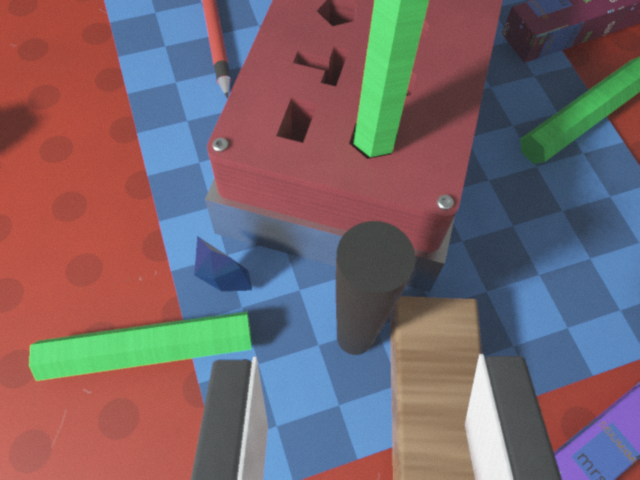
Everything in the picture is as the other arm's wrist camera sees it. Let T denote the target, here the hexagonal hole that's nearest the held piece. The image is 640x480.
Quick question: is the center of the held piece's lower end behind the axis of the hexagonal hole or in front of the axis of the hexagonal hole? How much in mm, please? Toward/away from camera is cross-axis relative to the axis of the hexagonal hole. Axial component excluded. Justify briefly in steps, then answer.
Leading end at (375, 139), hexagonal hole at (373, 138)
Gap along the axis ≈ 2.1 mm
Pushed straight in, it lands at (374, 142)
Its miss has a component of 3.2 px toward the viewer
Scale that way ≈ 2.0 px/mm
Offset = 3.2 / 2.0 = 1.6 mm
So: in front, 1.6 mm
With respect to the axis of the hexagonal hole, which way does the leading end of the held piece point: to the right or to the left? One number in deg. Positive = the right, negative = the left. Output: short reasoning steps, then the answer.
Leading end at (375, 139)
50 mm back along its center line: (393, 47)
If it were straight, that would be at (391, 49)
The difference has a component of 1.2 px to the right
At about 3.03 px/mm, that's 1.2 / 3.03 = 0.4 mm
Its top leans asin(0.4 / 50) = 0° that way
So: 0
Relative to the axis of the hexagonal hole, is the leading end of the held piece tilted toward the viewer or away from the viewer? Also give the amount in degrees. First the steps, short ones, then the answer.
If it were straight, the held piece would be seen about 37° from end-on
It's seen about 37° from end-on
Its top leans 37 - 37 = 0°
So: 0°
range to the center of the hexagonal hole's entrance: 25.1 cm
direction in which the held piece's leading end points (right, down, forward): [-0.04, 0.46, 0.89]
